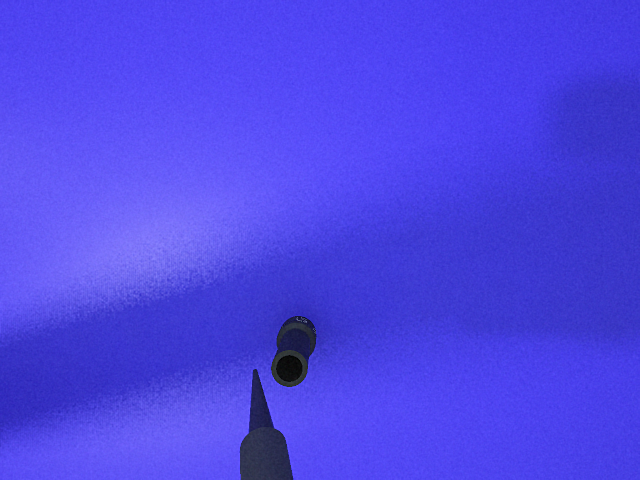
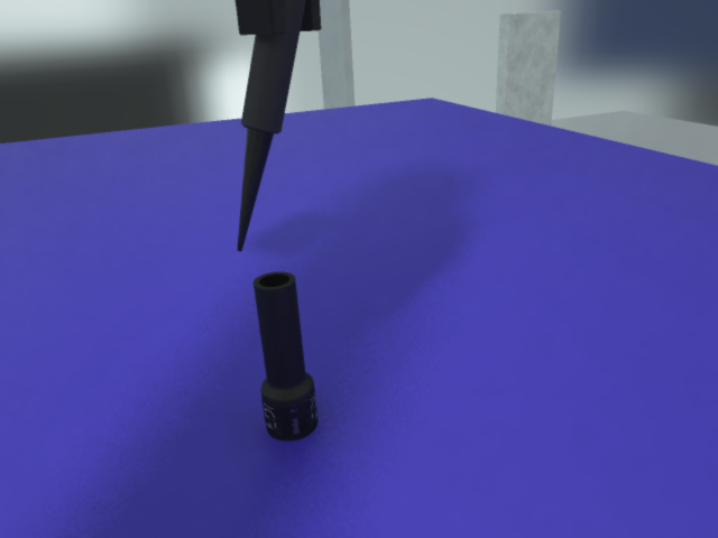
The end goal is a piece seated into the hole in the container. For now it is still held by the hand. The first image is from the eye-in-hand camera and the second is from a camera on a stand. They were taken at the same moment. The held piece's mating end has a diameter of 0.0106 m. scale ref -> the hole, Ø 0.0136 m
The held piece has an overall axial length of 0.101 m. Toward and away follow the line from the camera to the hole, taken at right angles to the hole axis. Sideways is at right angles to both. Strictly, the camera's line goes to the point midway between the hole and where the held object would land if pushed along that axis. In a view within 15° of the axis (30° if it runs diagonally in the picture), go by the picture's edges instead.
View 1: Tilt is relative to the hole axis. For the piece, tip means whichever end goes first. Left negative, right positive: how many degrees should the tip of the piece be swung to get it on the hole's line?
16°
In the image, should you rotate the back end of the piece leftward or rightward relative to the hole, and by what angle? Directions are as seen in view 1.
Leftward, 16°
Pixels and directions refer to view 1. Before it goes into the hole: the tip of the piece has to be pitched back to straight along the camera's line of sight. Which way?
Away from the lens
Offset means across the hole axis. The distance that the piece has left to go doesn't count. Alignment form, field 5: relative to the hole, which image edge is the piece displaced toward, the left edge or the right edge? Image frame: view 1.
Left edge
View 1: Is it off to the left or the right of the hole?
left
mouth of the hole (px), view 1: (289, 368)
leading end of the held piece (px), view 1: (255, 371)
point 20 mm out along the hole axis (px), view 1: (286, 381)
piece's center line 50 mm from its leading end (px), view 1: (263, 445)
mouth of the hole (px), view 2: (274, 280)
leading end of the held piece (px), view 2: (239, 250)
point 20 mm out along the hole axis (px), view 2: (269, 238)
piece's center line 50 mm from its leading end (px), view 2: (260, 130)
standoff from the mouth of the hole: 19 mm
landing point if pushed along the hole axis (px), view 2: (245, 292)
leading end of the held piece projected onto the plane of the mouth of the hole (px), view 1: (261, 359)
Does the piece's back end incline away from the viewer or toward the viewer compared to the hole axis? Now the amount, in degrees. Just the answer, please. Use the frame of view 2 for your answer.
away, 2°
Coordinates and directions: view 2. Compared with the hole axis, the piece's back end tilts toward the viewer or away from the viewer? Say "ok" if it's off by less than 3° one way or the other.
ok
